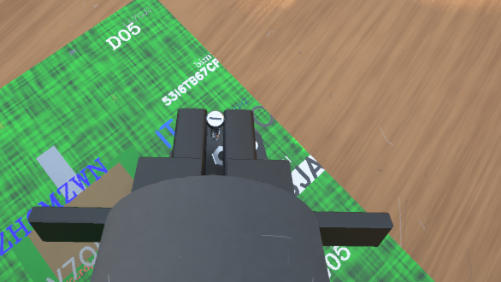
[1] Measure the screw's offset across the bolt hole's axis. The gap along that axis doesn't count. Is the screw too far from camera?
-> Yes
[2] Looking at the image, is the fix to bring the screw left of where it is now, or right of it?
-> The fix is to bring it right.
